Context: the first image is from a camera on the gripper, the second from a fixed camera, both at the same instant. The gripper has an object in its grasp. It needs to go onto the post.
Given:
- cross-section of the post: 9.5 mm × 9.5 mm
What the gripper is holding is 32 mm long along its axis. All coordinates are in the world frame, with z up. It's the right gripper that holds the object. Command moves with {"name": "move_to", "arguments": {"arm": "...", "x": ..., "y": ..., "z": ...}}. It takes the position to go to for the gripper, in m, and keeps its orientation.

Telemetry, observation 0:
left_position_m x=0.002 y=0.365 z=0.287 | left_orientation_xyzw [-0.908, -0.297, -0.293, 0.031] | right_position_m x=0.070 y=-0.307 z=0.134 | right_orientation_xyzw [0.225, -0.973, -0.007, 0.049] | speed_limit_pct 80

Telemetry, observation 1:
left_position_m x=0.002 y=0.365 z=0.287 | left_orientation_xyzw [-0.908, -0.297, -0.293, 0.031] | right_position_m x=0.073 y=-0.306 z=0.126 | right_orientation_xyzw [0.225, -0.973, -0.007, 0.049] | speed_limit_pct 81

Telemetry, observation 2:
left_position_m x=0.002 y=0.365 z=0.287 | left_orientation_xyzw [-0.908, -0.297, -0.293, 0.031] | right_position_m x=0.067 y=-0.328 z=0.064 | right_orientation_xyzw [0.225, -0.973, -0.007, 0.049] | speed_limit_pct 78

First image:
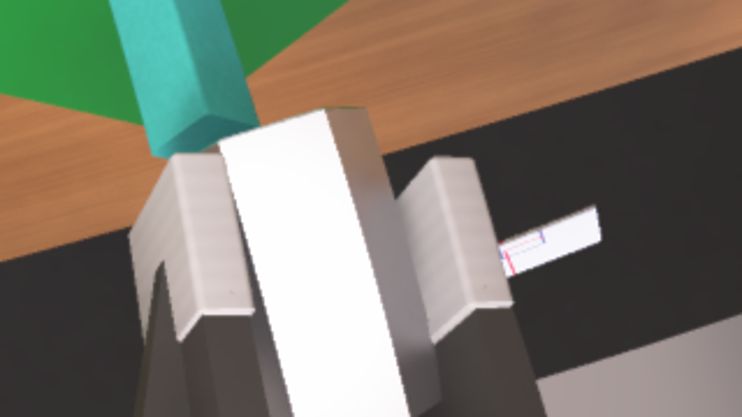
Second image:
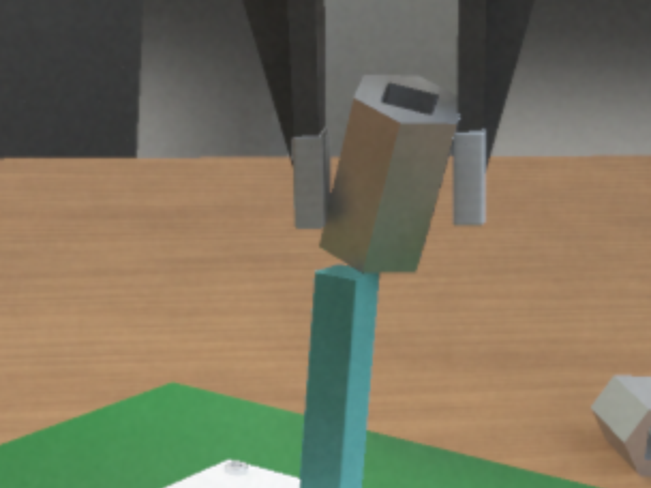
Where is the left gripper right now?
x=0.002 y=0.365 z=0.287

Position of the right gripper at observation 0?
x=0.070 y=-0.307 z=0.134

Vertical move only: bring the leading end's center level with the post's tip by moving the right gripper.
{"name": "move_to", "arguments": {"arm": "right", "x": 0.067, "y": -0.328, "z": 0.060}}
